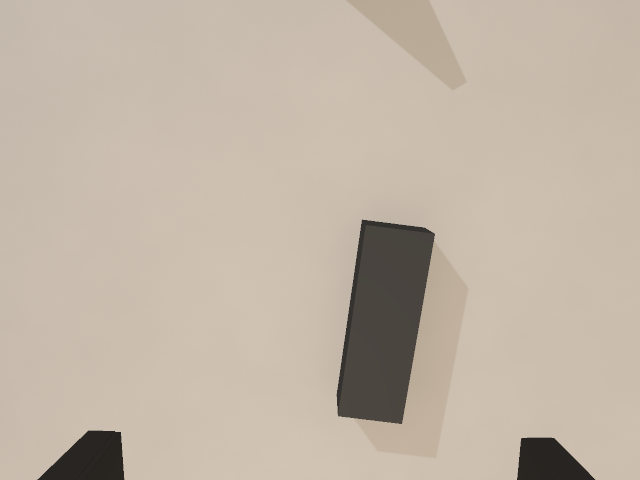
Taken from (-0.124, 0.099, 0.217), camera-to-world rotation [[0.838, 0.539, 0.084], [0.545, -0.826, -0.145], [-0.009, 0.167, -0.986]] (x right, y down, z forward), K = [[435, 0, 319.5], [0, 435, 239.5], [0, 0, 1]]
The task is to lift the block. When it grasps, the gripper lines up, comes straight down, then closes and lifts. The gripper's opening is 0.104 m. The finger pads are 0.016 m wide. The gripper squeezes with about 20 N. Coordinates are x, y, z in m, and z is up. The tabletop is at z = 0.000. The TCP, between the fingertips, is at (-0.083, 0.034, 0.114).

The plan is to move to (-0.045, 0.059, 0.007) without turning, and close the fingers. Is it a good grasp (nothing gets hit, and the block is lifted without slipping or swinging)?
Yes.
